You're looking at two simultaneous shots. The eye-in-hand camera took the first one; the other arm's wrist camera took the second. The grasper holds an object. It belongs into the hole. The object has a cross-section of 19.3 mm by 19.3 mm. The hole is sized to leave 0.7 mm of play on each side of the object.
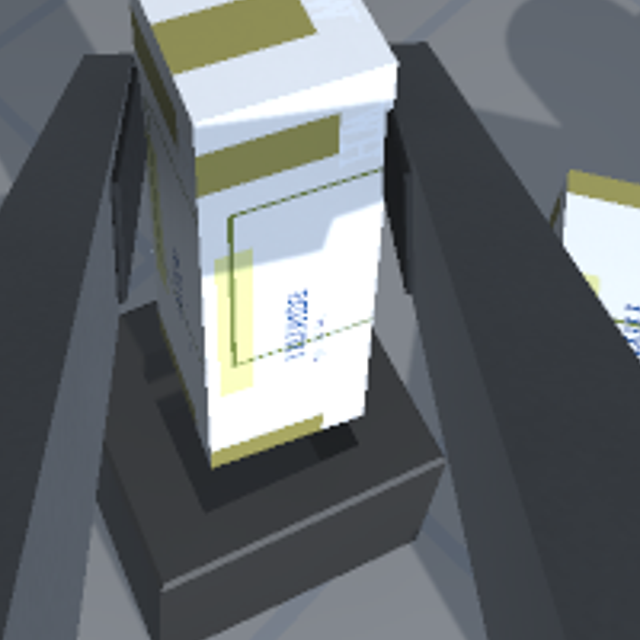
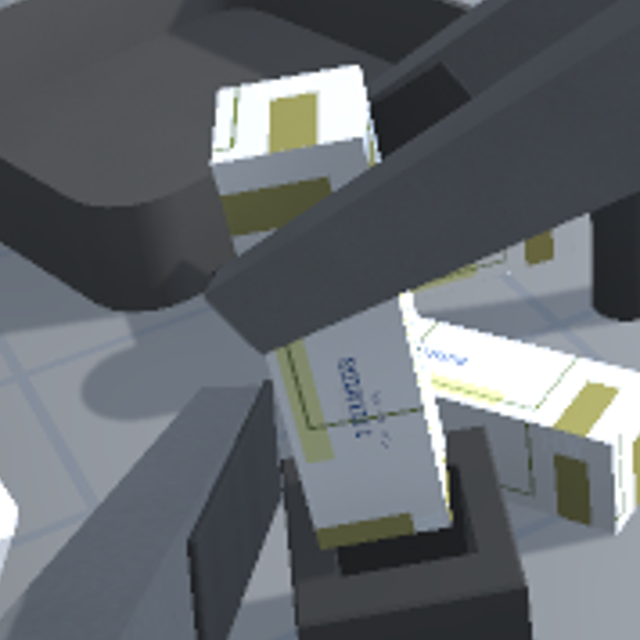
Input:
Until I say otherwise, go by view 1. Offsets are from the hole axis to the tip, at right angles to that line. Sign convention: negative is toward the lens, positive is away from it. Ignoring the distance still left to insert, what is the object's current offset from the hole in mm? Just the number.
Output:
3
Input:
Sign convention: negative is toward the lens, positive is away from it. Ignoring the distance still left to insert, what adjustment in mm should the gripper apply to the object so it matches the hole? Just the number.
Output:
-3
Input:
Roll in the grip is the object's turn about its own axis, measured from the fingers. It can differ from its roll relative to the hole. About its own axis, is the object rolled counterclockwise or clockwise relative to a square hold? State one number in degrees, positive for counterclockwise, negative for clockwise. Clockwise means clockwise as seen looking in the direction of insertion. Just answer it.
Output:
19.0
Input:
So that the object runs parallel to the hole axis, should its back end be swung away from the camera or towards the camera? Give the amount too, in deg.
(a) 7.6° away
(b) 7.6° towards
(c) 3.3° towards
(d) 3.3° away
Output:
c
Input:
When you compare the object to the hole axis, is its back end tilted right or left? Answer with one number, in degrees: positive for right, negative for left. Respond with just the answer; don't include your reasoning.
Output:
-3.7
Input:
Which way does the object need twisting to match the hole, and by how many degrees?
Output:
Counterclockwise, 4.9°
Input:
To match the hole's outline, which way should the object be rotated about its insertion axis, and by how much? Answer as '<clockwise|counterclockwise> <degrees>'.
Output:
counterclockwise 4.9
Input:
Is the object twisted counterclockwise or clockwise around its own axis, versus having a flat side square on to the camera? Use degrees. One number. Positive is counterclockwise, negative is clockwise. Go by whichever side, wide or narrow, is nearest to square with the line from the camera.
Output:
20.9
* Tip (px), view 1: (258, 369)
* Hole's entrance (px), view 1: (246, 401)
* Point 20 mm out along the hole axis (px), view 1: (254, 328)
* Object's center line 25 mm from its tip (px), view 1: (258, 258)
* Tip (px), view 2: (384, 492)
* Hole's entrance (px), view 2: (400, 518)
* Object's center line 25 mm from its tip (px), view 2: (350, 361)
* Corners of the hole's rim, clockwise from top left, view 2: (325, 486), (457, 463), (478, 552), (337, 577)
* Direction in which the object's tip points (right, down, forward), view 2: [0.16, 0.84, 0.52]
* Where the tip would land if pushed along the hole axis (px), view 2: (386, 510)
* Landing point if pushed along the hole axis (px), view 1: (257, 381)
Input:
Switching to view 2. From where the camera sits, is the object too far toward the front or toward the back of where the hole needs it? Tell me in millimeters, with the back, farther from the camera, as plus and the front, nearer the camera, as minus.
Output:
+2 mm
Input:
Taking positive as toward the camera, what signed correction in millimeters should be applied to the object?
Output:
+2 mm
